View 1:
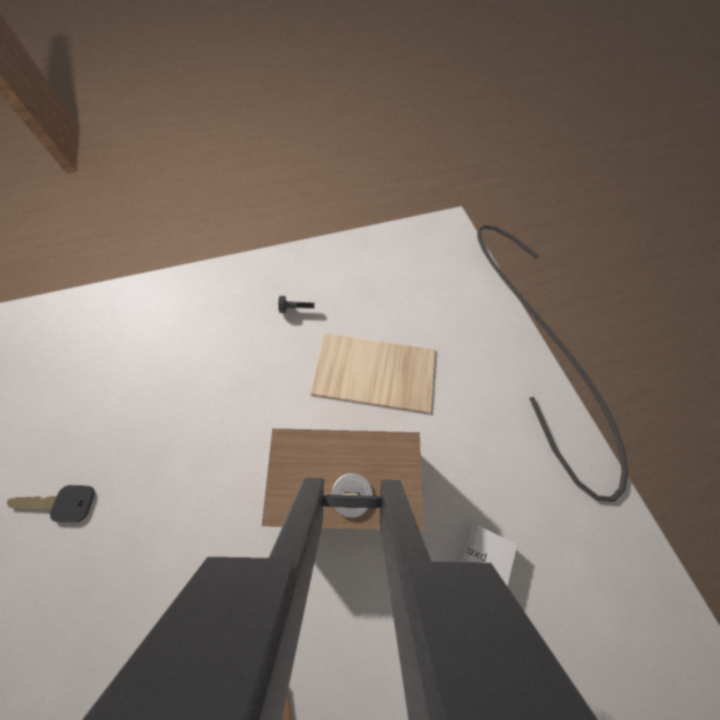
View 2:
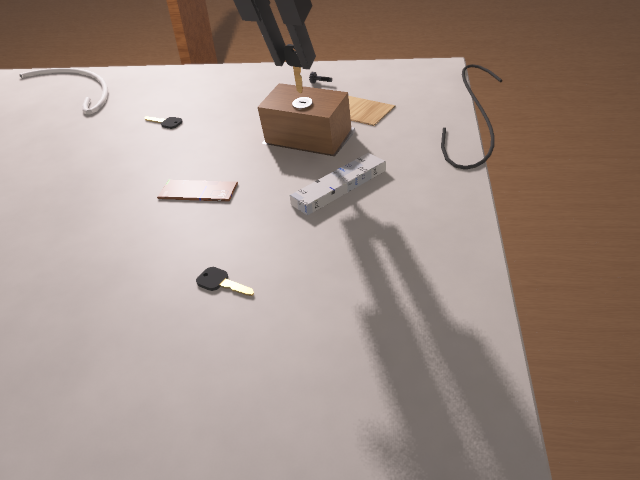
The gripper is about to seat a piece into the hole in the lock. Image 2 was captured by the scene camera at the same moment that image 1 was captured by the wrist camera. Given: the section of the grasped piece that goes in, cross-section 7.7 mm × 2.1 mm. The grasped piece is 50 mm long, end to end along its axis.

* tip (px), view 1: [352, 495]
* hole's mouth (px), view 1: [352, 495]
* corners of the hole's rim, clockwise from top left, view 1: [344, 492], [360, 492], [359, 497], [343, 497]
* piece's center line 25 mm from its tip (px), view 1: [351, 498]
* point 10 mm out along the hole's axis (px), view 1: [352, 495]
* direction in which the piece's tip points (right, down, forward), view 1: [-0.02, 0.33, 0.94]
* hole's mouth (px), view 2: [302, 102]
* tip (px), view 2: [300, 92]
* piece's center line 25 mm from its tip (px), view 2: [297, 69]
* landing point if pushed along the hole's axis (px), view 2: [302, 102]
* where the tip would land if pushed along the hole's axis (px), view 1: [352, 494]
